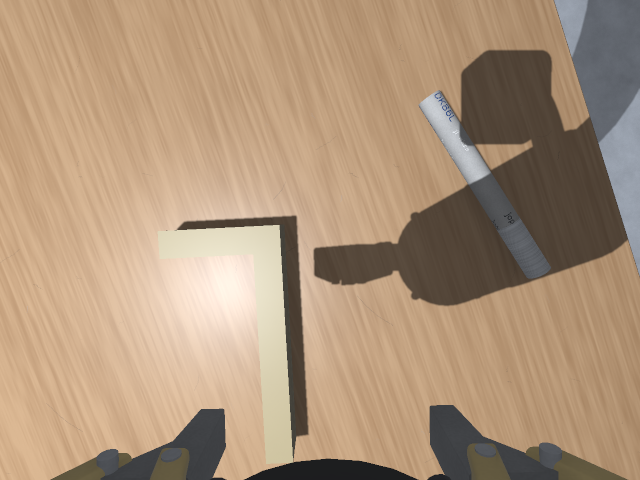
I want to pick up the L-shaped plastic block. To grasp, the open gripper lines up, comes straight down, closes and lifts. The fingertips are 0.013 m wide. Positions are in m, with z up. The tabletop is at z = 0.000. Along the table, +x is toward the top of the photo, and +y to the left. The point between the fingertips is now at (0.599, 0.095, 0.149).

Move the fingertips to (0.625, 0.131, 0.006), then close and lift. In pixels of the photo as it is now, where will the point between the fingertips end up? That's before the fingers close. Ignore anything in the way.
(273, 274)

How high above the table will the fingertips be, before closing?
0.006 m

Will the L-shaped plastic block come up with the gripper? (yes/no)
yes

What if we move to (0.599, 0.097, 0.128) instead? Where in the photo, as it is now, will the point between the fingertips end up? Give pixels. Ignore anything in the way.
(319, 395)

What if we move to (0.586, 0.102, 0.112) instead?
(308, 406)
